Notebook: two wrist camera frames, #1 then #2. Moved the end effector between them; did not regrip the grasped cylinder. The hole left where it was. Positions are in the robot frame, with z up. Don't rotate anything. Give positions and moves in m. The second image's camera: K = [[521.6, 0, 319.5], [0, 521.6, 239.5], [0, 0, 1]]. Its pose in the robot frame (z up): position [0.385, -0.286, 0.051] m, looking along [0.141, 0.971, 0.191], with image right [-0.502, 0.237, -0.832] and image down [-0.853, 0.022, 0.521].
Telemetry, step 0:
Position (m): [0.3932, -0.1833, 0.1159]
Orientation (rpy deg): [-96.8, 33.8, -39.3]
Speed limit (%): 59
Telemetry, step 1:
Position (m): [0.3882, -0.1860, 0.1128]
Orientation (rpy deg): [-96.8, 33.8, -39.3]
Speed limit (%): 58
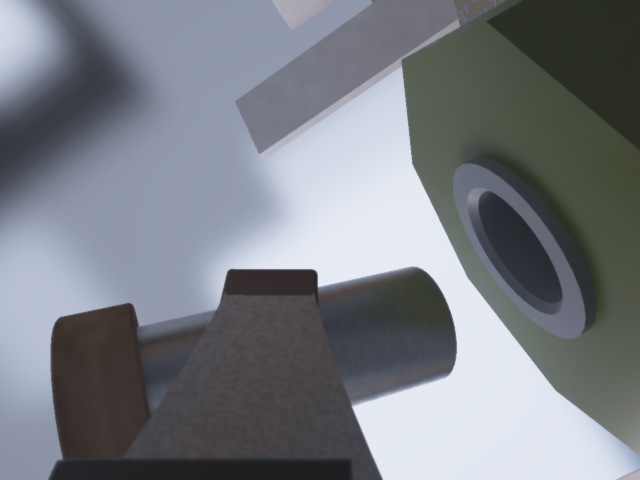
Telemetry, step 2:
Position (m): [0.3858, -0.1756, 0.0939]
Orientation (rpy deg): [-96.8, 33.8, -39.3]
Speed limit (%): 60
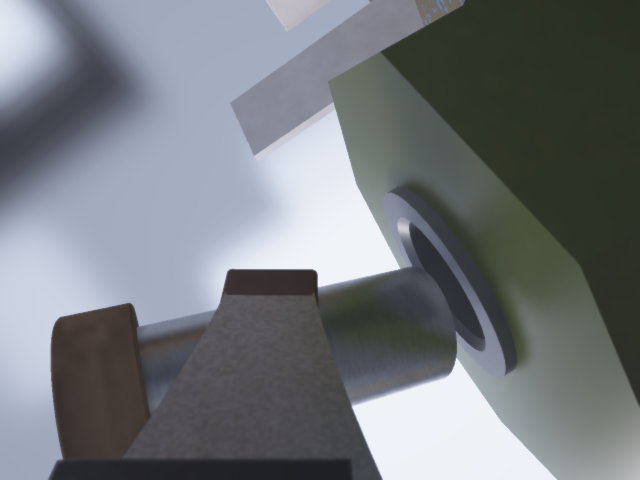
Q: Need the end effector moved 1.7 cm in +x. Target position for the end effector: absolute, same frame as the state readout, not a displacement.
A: [0.4028, -0.1756, 0.0939]

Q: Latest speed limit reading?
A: 60%
